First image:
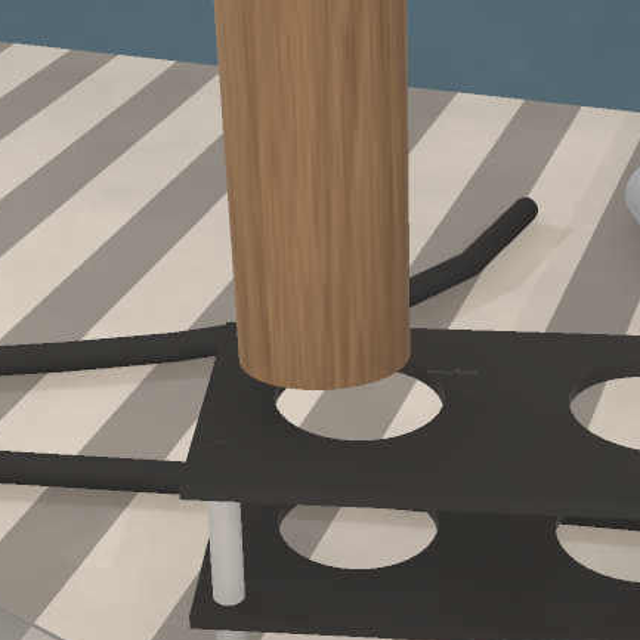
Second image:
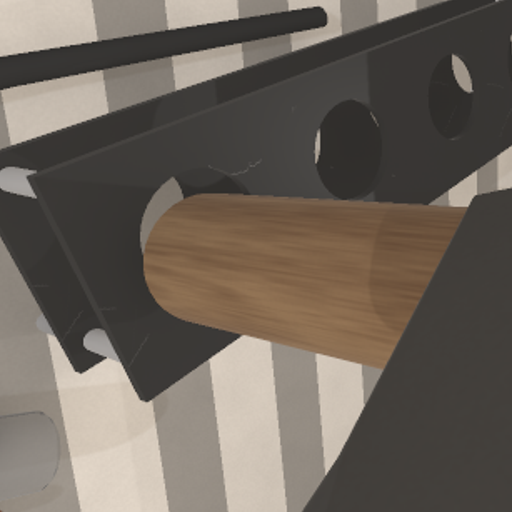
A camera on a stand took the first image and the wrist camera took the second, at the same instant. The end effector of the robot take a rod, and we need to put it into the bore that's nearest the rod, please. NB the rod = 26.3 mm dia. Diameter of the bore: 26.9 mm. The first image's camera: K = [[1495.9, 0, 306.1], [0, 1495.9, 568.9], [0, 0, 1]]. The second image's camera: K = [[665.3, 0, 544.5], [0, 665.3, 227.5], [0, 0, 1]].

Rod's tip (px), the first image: (324, 355)
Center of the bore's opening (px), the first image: (359, 395)
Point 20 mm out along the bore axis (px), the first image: (360, 279)
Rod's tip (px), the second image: (211, 257)
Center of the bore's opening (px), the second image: (203, 230)
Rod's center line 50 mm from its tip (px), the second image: (386, 284)
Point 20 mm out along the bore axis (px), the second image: (267, 244)
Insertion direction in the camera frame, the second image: [-0.87, -0.14, 0.47]
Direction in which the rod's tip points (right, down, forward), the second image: [-0.84, -0.06, 0.54]
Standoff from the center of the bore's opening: 8 mm
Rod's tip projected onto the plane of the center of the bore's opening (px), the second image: (186, 251)
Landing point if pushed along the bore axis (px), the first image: (324, 401)

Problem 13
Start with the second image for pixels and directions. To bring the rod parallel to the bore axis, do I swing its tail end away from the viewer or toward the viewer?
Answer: Away

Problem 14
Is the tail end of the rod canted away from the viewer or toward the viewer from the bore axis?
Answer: Toward

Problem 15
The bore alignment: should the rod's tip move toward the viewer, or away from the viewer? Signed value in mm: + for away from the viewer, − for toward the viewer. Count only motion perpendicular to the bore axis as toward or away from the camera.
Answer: 3

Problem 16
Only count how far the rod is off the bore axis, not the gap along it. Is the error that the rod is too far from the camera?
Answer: No

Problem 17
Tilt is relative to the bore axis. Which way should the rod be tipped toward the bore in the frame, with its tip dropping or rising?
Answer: rising

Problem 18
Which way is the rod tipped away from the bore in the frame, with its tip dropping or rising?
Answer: dropping

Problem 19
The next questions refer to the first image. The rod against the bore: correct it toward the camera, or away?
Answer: away
